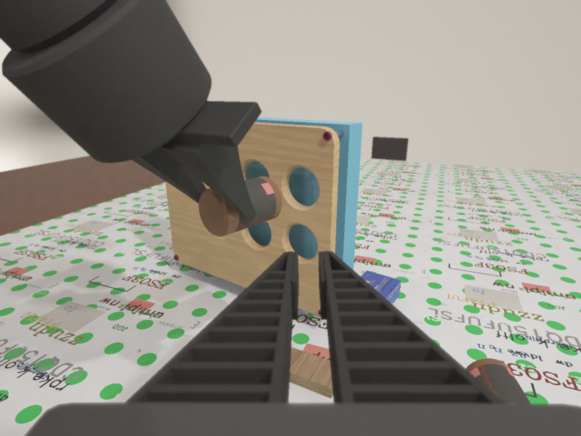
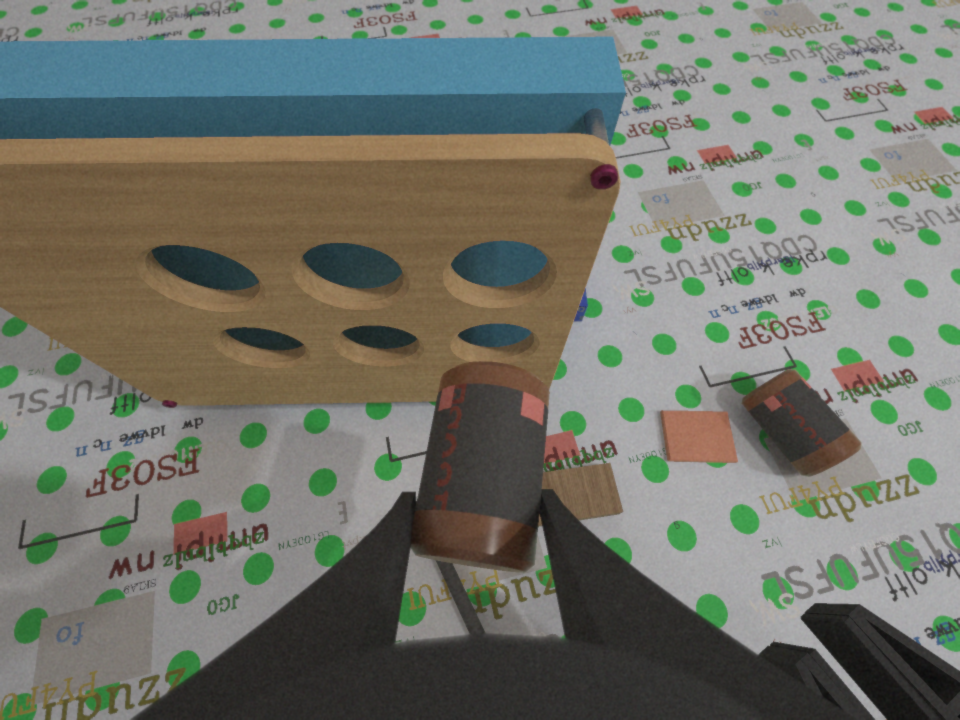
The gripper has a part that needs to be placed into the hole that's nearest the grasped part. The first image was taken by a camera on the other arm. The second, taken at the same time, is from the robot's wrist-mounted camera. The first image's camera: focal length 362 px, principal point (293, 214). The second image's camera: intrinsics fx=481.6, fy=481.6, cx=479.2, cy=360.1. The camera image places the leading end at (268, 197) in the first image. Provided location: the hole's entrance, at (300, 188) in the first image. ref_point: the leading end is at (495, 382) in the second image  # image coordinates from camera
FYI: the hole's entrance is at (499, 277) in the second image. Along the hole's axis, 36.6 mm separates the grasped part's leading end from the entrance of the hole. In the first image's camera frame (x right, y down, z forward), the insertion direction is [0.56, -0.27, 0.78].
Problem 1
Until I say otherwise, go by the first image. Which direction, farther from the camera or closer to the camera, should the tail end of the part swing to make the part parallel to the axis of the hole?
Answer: Closer

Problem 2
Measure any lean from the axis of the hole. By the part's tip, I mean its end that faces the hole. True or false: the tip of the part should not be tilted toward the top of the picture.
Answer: False

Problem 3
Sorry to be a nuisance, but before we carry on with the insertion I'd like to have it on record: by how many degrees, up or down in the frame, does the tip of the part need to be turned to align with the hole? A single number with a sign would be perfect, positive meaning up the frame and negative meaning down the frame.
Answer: +4°
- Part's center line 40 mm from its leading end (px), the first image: (222, 210)
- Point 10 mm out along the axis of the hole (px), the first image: (292, 191)
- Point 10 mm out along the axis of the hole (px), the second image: (500, 304)
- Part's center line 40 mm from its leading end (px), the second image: (475, 528)
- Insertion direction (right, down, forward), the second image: [-0.02, -0.90, 0.43]
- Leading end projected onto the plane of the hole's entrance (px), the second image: (491, 276)
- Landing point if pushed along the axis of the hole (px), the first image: (297, 186)

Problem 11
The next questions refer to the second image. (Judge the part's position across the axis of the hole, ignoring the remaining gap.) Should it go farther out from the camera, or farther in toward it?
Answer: Farther out from the camera, 1 mm.

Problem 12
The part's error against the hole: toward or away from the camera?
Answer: Toward
